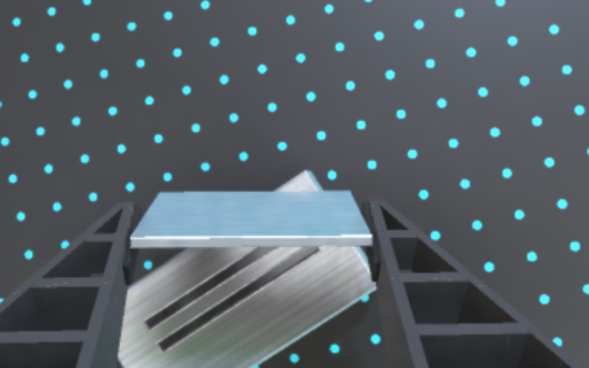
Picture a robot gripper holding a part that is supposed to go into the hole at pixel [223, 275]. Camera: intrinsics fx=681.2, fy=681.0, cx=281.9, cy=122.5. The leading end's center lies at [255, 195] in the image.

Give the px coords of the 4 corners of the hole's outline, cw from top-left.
[144, 321], [299, 220], [304, 228], [149, 330]
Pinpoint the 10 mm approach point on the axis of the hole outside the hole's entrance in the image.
[214, 281]
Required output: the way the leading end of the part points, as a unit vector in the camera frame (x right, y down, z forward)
[-0.02, -0.14, 0.99]
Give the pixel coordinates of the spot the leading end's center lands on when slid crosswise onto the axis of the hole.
[220, 277]
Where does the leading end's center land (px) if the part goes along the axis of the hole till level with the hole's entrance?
[257, 195]
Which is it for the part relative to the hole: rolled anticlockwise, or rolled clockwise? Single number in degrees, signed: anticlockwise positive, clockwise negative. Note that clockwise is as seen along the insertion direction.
-34
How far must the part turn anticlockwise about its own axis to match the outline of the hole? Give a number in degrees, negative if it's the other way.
+34
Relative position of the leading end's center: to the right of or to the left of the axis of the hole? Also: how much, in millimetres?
right, 8.9 mm
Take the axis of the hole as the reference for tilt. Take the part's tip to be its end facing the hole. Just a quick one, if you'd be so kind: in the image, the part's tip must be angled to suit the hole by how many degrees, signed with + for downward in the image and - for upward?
+13°
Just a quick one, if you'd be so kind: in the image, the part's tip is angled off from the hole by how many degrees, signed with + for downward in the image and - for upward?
-13°
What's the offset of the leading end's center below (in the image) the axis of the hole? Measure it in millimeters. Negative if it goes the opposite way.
-20.9
